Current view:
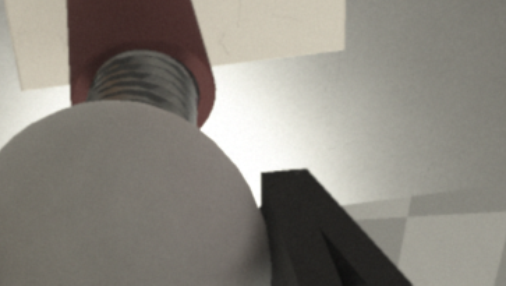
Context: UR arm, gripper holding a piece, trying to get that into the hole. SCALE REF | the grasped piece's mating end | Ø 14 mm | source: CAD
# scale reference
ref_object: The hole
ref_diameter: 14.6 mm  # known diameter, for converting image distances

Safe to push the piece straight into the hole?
No. Tilt the piece's tail end 10 degrees to the right and 9 degrees further from the camera, pivoting on its leading end. Shift the piece 1.7 mm further from the camera. Then slide it straight in.
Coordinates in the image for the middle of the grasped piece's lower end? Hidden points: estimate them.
(143, 96)
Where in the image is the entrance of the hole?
(143, 99)
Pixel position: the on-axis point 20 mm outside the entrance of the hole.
(161, 210)
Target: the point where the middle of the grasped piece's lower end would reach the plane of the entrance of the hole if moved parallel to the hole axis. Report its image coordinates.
(142, 88)
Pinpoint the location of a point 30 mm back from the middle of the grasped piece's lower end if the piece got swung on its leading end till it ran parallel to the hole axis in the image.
(174, 284)
